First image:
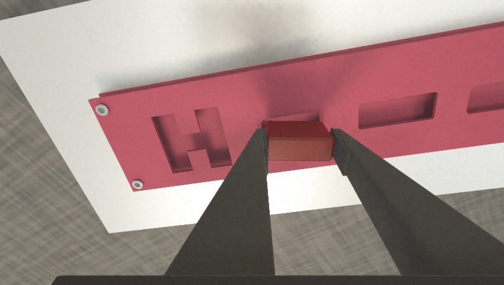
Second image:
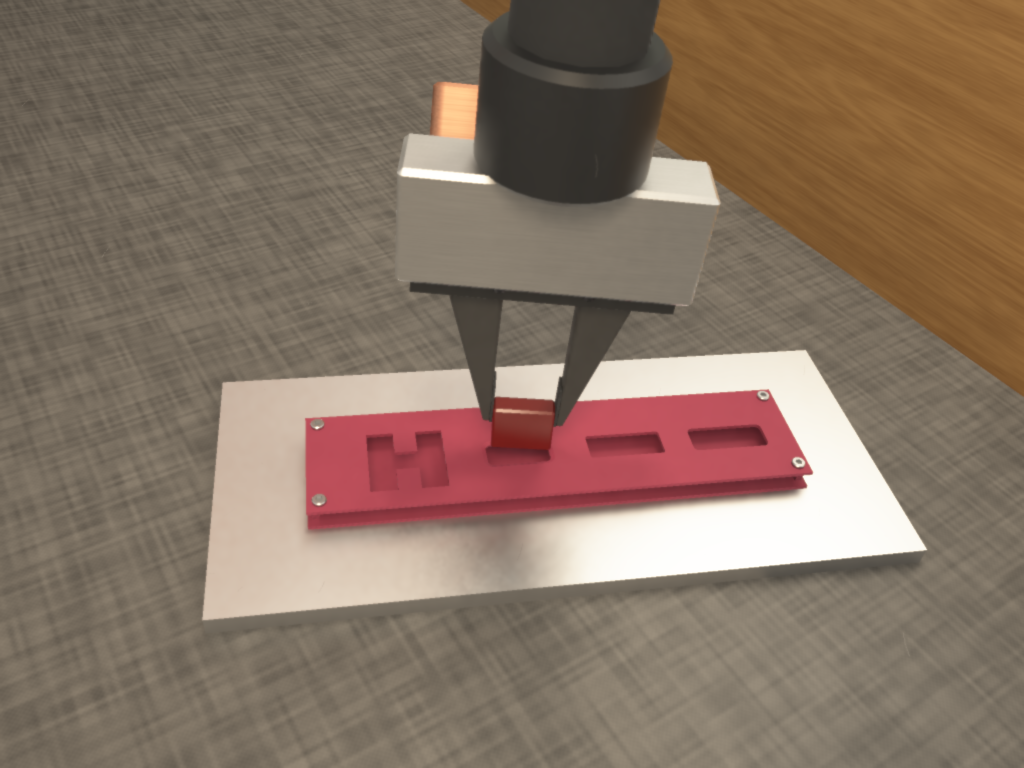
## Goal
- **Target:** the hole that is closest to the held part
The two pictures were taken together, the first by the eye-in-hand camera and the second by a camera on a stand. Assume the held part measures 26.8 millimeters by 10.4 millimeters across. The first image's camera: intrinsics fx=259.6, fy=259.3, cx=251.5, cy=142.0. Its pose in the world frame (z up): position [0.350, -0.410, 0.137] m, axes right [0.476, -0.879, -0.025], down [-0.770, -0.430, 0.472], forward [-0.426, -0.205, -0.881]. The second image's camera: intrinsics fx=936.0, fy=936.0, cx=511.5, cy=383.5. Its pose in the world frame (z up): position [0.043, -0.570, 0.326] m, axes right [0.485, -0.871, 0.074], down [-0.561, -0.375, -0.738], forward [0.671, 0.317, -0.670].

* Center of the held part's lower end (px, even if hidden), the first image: (293, 130)
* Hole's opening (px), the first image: (290, 127)
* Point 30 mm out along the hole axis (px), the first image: (299, 159)
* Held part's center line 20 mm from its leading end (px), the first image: (299, 148)
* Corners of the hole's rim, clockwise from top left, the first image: (260, 120), (319, 111), (320, 134), (264, 142)
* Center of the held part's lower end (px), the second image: (520, 442)
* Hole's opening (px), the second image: (518, 452)
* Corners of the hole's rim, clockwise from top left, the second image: (484, 444), (546, 440), (551, 459), (488, 464)
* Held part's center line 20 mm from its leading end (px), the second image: (523, 407)
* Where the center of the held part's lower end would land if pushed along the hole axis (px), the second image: (519, 450)
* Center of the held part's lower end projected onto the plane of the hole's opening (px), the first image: (292, 125)
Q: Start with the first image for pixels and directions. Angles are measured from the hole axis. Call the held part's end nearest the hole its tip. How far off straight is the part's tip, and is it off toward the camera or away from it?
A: 5°, away from the camera
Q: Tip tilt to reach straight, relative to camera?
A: 5° toward the camera.
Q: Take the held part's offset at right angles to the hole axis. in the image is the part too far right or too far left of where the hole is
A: too far right
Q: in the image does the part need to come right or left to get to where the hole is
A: left
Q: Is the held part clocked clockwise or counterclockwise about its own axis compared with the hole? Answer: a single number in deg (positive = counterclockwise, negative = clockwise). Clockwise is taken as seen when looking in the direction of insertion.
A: -10
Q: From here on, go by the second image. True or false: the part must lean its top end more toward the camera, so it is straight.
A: True
